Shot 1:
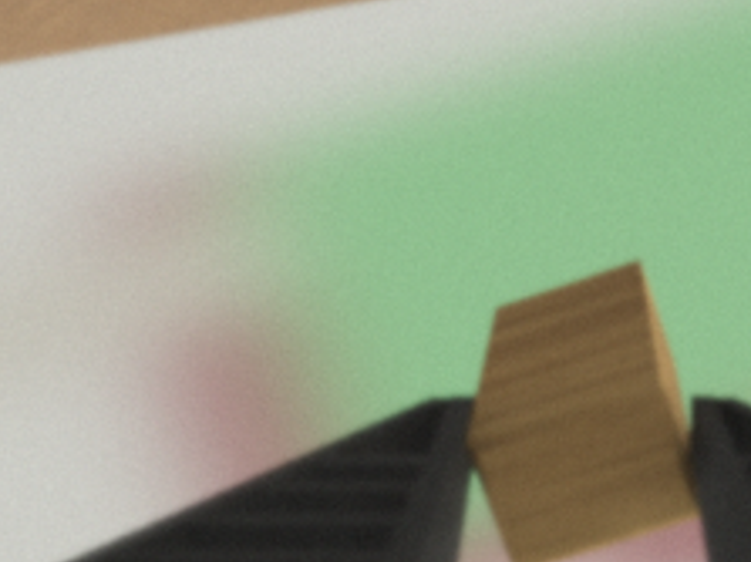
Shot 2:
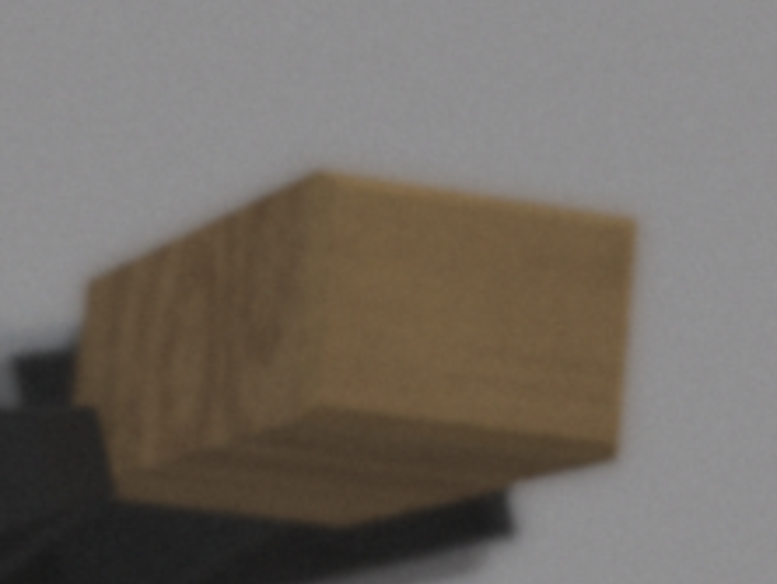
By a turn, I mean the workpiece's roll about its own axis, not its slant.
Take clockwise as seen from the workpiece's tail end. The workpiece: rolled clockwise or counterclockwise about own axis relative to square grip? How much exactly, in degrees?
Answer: counterclockwise, 19°

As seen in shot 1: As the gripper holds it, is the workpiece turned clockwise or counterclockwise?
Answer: counterclockwise

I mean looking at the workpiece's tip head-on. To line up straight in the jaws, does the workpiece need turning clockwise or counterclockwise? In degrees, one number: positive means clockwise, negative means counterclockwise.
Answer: -19
